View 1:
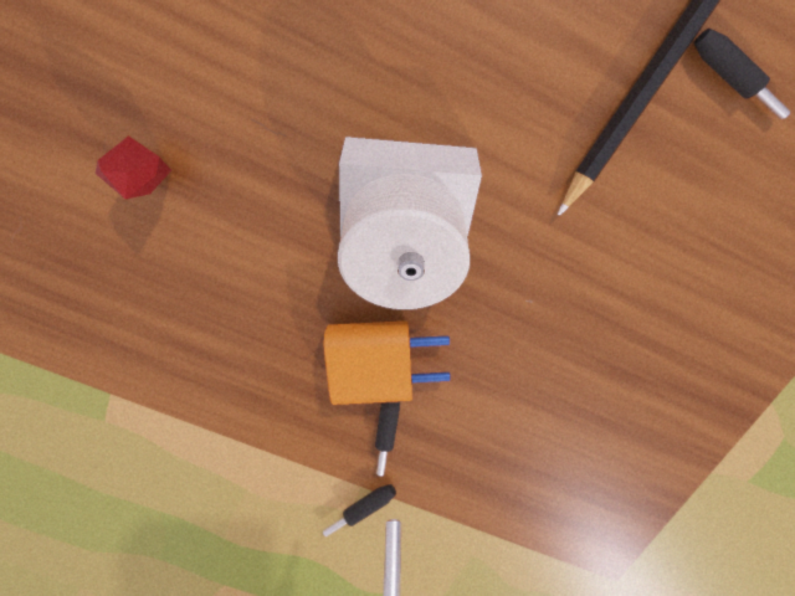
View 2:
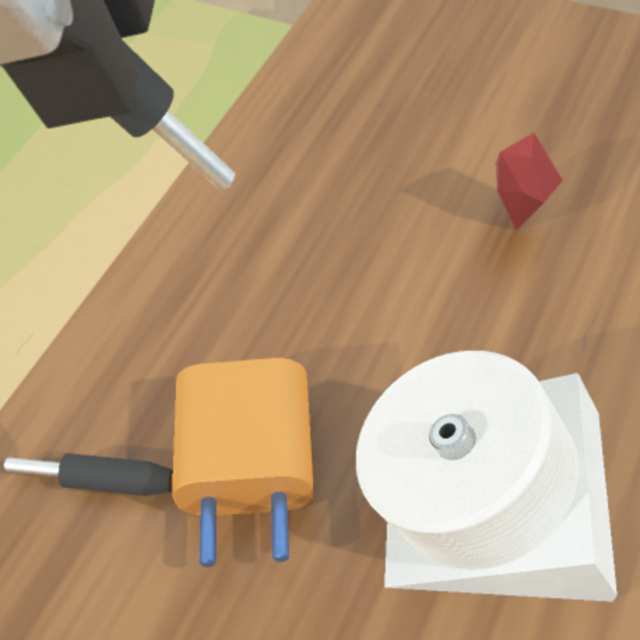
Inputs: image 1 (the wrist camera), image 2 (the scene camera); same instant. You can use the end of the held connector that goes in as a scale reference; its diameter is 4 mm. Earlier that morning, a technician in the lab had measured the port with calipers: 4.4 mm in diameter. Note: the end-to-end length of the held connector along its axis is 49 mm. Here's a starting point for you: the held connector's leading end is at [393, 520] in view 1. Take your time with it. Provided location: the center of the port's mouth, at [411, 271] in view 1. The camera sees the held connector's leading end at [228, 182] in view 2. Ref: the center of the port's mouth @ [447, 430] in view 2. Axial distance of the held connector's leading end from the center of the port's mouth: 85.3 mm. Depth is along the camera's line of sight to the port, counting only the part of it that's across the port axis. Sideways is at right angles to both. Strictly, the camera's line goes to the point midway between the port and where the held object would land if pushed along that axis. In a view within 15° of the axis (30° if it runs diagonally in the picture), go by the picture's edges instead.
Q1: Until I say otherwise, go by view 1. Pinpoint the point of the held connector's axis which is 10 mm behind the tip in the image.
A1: [392, 567]
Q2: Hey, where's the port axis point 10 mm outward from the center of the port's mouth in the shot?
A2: [410, 290]
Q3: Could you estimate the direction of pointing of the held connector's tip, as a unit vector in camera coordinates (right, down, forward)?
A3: [0.02, -0.81, 0.59]
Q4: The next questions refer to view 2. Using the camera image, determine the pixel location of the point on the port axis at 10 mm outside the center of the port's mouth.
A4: [430, 409]
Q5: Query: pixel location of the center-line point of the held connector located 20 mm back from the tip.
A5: [142, 103]
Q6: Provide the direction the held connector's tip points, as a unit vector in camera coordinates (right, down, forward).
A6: [0.62, 0.44, 0.65]
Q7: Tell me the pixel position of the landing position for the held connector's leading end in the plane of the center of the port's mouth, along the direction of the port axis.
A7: [425, 424]
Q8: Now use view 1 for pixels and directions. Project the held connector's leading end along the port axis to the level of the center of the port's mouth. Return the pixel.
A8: [401, 282]
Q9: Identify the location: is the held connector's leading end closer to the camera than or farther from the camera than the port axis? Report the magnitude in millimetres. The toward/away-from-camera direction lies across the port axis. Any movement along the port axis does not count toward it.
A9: farther, 5.4 mm
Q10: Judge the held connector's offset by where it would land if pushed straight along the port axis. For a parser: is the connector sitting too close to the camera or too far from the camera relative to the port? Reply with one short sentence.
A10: It is too far from the camera.
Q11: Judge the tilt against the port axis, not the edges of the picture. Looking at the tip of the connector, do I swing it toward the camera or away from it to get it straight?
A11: Away
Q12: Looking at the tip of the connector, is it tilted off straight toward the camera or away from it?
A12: Toward
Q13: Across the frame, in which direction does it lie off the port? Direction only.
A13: left
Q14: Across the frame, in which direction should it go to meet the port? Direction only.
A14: right
